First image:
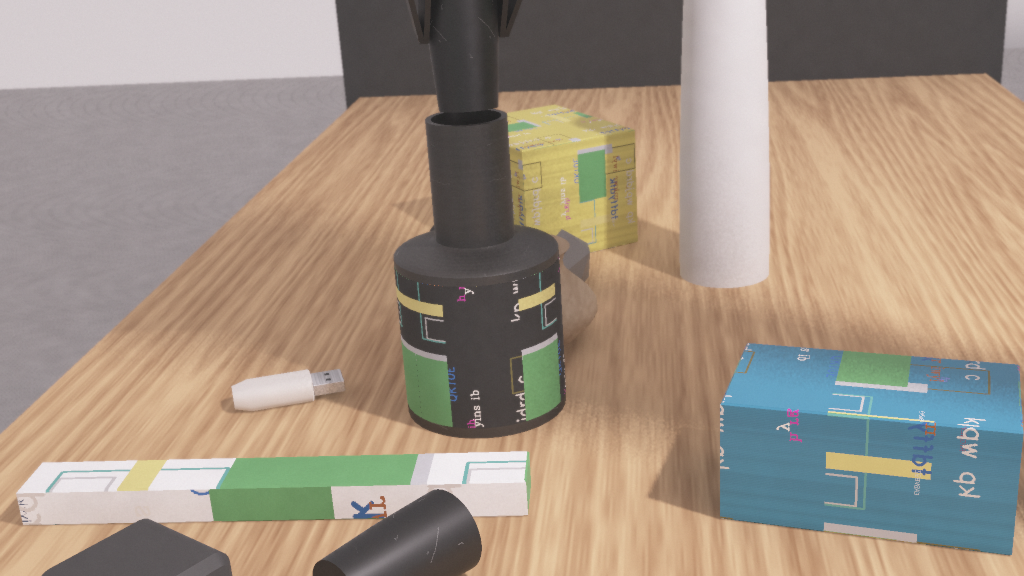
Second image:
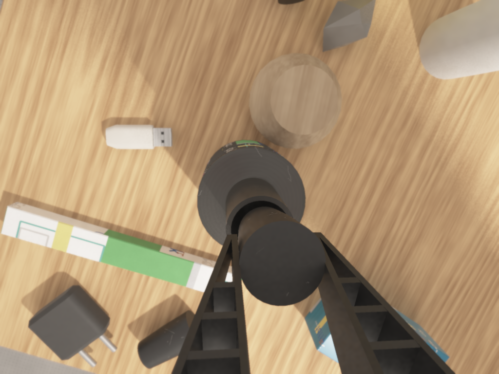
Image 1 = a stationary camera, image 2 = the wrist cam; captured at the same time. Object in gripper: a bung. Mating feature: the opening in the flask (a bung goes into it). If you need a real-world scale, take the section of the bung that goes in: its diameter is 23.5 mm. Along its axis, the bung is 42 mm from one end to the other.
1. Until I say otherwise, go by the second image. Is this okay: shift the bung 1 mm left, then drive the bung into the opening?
No. Tilt the bung's rear end 3° left and 5° farther from the camera, pivoting on its tip. Then make that move, and guide it straight in.
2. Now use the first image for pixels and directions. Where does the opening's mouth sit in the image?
(466, 117)
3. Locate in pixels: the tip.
(468, 108)
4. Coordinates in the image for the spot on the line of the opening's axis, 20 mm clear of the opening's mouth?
(461, 58)
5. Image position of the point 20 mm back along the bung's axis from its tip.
(464, 49)
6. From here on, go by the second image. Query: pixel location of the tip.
(264, 232)
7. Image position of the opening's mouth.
(260, 229)
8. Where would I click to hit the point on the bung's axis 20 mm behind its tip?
(271, 244)
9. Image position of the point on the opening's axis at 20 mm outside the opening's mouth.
(266, 247)
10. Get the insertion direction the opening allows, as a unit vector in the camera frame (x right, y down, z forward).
[-0.07, -0.19, 0.98]
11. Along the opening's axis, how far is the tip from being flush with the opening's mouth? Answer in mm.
3 mm
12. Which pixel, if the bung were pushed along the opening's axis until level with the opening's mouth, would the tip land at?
(263, 229)
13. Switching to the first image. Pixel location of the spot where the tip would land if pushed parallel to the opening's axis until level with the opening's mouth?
(469, 116)
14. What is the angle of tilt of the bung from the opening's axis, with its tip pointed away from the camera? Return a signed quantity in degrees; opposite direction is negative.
-6
